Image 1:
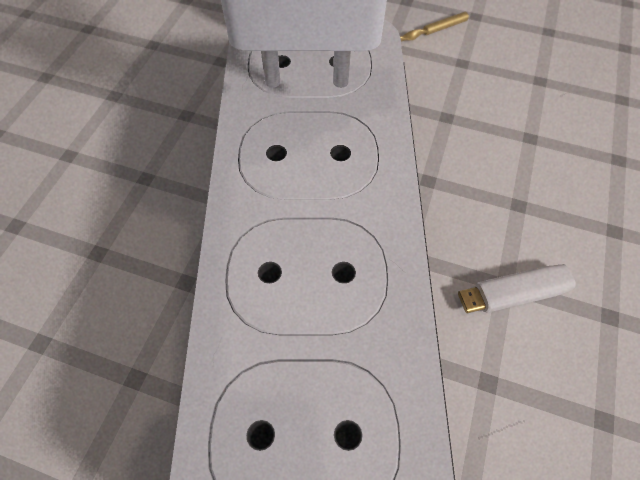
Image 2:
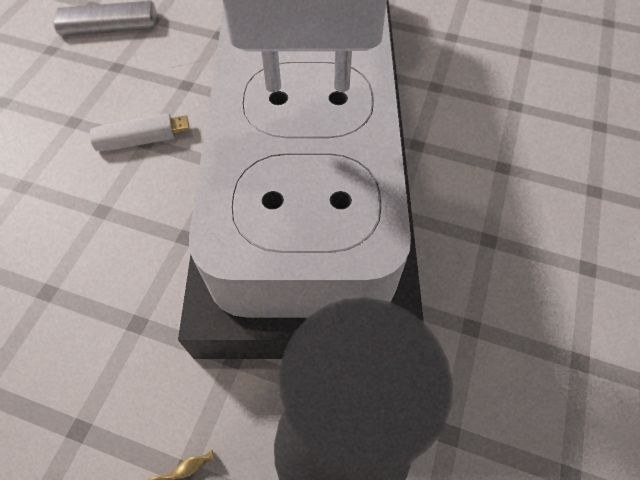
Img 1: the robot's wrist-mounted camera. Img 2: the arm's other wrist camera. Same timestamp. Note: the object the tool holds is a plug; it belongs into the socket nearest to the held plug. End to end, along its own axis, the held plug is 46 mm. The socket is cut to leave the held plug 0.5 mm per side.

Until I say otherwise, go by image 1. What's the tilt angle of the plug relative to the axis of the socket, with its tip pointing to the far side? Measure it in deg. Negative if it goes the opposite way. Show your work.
If it were straight, the plug would be seen about 47° from end-on
It's seen about 44° from end-on
Its tail end leans 47 - 44 = 3° to the near side, so its tip points to the far side
Final answer: +3
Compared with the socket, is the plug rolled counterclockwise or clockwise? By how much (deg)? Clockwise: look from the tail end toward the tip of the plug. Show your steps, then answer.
Across its tip, its midline runs from (265, 83) to (348, 83)
Matched to the socket, that would run from (265, 83) to (348, 83)
So it's rolled about 0°
Final answer: 0°
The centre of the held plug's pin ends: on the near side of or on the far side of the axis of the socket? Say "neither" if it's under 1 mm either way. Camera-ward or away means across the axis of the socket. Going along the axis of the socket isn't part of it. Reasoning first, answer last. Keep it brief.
Image 1: tip at (306, 83), socket at (308, 153)
Image 2: tip at (307, 88), socket at (308, 98)
Let g be the gap along the axis, d the offset away from image 1's camera, and s the offset to the right in image 1
s ≈ 0.1 mm
In image 1 it looks 19.3 mm out along the axis: 0.64 g + 0.77 d = 19.3
In image 2 it looks 2.6 mm out along the axis: 0.71 g - 0.7 d = 2.6
Solving: g = 15.6 mm, d = 12.1 mm
Final answer: Far side
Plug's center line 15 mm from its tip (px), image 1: (305, 39)
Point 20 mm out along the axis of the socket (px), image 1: (306, 103)
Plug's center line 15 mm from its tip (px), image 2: (306, 41)
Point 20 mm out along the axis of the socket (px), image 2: (306, 45)
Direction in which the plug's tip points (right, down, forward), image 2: [0.00, 0.53, 0.85]
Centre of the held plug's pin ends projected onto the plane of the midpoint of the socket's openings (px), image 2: (308, 126)
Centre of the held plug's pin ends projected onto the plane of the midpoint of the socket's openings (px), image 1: (307, 122)
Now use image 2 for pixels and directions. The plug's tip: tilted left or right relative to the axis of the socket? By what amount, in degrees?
0°
